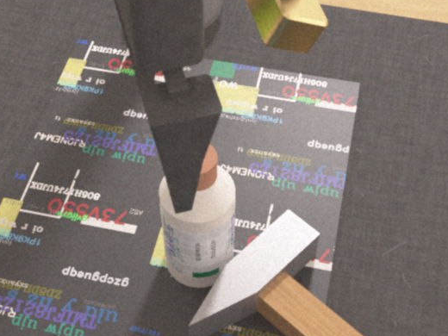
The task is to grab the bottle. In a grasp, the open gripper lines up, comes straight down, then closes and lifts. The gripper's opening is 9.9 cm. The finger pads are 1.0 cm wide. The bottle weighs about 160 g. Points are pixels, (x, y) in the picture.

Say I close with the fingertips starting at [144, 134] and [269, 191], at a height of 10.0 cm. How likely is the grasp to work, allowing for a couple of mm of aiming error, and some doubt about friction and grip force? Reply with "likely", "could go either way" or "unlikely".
unlikely
